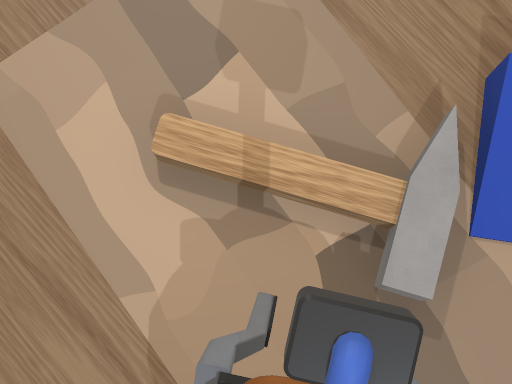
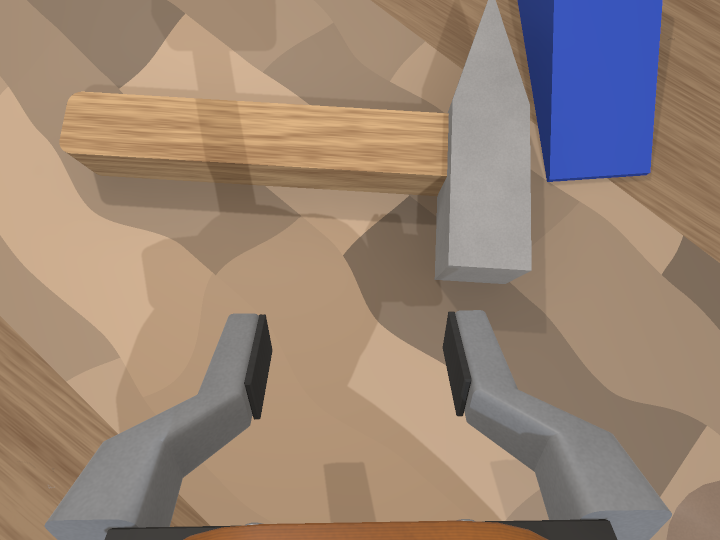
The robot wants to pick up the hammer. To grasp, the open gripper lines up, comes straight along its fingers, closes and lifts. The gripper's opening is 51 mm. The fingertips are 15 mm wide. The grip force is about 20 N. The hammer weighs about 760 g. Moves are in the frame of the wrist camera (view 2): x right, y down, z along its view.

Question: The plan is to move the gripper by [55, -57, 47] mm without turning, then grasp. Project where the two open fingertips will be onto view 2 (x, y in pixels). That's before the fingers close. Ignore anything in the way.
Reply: [433, 171] and [562, 169]

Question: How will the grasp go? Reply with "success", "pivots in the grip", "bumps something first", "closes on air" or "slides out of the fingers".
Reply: success

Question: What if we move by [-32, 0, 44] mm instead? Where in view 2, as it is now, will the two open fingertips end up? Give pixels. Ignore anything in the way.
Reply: [208, 316] and [340, 314]

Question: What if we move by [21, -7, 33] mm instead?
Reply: [346, 299] and [487, 297]

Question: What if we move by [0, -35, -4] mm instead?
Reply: [267, 210] and [447, 208]
